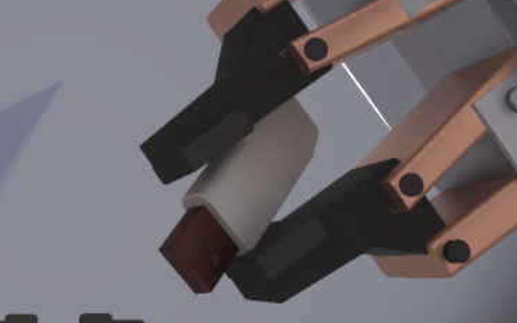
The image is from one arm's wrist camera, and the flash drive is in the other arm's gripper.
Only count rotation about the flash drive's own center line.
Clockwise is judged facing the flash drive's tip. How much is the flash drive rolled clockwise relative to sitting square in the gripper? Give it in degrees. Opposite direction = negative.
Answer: 10
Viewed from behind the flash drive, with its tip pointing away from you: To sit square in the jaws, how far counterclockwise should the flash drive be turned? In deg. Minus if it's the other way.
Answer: -10
